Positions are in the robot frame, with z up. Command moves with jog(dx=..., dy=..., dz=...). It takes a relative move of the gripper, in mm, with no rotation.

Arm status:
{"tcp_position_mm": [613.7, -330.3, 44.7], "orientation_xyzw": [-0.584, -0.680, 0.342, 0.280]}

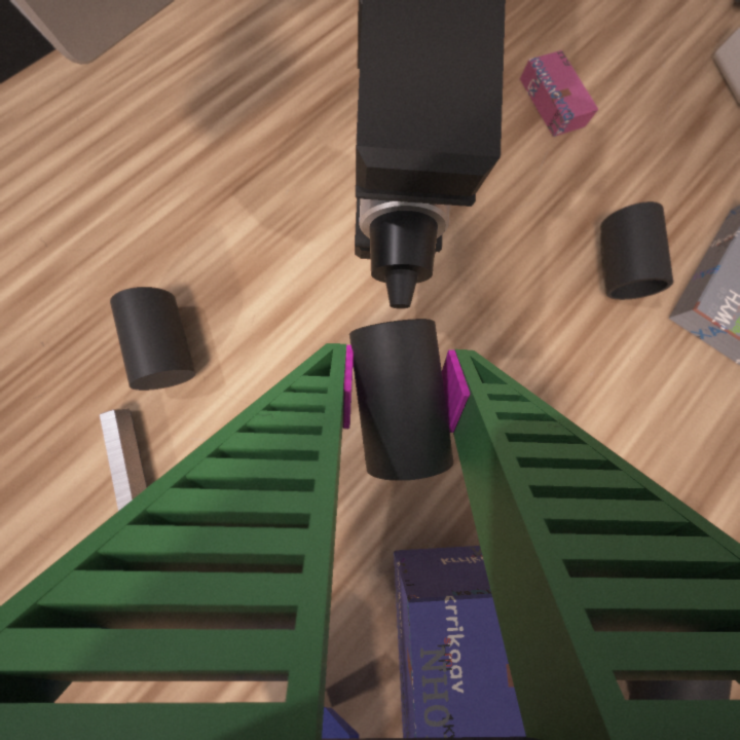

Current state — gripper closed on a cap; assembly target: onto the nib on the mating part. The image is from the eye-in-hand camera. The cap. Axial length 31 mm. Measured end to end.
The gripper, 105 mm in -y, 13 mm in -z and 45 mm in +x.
jog(dx=45.0, dy=-105.0, dz=-13.0)
